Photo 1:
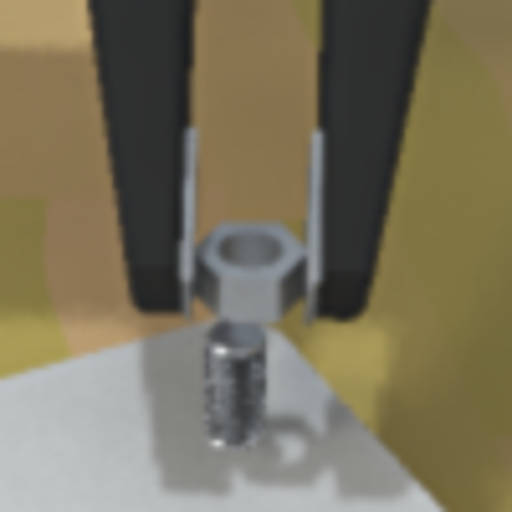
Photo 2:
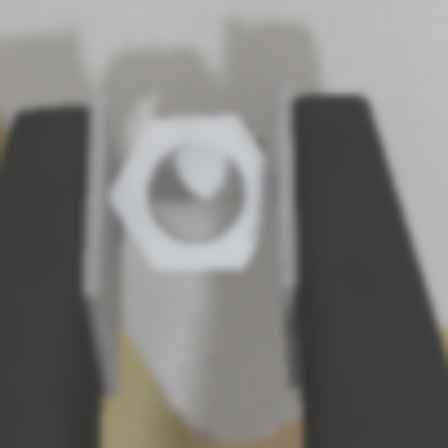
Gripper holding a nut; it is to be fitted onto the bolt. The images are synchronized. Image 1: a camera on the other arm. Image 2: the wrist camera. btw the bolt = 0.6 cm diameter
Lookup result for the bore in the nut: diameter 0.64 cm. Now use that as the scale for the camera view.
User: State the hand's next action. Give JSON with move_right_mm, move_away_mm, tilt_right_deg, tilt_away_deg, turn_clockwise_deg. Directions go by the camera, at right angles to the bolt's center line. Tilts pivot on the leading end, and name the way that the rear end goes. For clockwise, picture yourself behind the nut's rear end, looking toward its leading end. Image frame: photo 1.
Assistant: {"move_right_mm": -1.1, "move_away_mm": -2.3, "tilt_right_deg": 0, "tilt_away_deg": 0, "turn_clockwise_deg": 0}
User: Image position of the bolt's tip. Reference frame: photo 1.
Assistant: (236, 334)
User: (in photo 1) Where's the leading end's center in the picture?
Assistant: (249, 294)
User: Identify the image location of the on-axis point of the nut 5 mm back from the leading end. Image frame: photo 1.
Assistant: (250, 250)
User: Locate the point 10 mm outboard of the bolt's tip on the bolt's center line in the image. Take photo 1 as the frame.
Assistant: (239, 246)
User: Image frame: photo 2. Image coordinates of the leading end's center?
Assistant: (199, 192)
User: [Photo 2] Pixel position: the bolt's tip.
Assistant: (217, 157)
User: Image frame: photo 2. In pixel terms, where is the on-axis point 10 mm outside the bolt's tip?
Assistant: (210, 156)
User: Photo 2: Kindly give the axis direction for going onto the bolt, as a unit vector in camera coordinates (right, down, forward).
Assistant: [0.02, 0.04, 1.00]
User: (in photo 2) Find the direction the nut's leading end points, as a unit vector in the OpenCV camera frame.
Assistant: [0.02, 0.04, 1.00]
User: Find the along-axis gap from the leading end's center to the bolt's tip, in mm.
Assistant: 3 mm
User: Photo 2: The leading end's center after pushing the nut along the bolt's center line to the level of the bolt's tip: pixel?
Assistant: (202, 192)
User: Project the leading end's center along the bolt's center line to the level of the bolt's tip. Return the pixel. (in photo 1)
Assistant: (248, 321)
